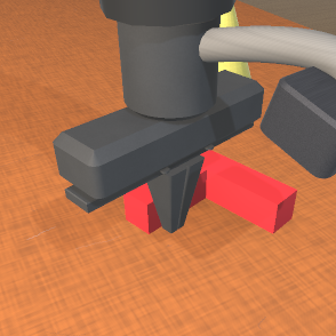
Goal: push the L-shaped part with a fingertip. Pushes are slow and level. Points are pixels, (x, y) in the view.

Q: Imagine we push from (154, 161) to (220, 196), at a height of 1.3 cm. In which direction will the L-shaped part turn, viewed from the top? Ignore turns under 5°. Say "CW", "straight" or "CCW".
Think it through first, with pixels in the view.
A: In the view, it goes mostly right.
The center of mass is at (208, 190).
The push's line passes through the center of mass.
Pushing right, through the center of mass, slides it with almost no turn.
Answer: straight
